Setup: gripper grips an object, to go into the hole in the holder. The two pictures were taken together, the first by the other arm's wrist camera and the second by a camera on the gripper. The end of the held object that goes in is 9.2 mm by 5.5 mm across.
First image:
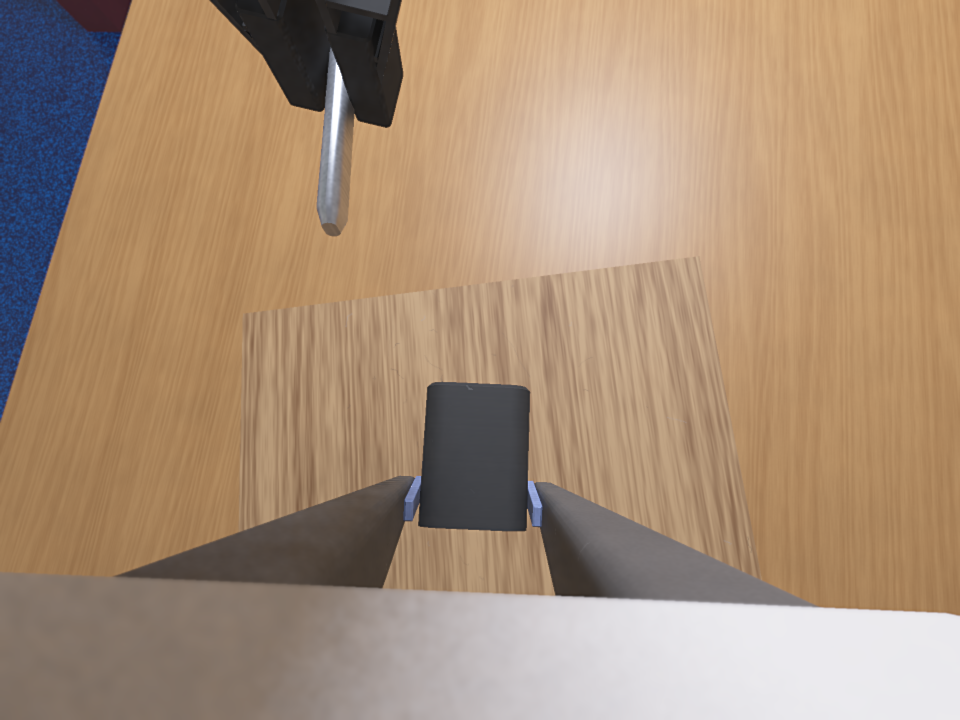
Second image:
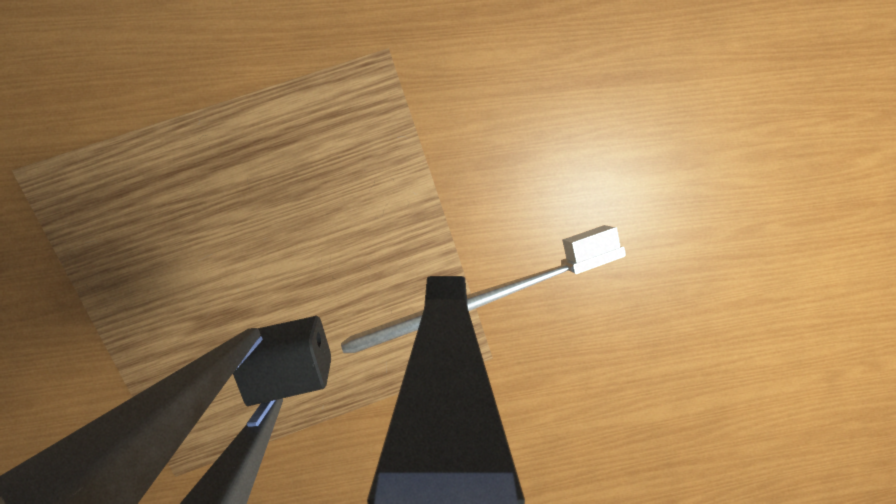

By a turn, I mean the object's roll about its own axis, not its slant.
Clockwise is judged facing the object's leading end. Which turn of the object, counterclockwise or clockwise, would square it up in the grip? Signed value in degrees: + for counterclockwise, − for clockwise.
-12
